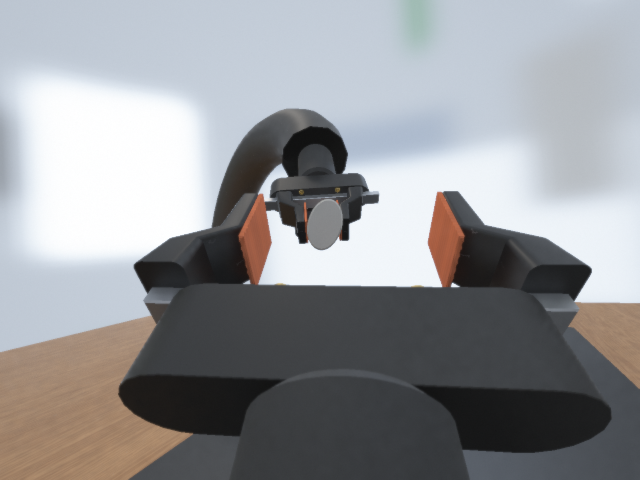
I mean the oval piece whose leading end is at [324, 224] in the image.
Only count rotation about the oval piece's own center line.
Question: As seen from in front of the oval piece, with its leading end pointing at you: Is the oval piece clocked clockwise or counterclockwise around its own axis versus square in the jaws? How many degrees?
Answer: 17.9 degrees clockwise
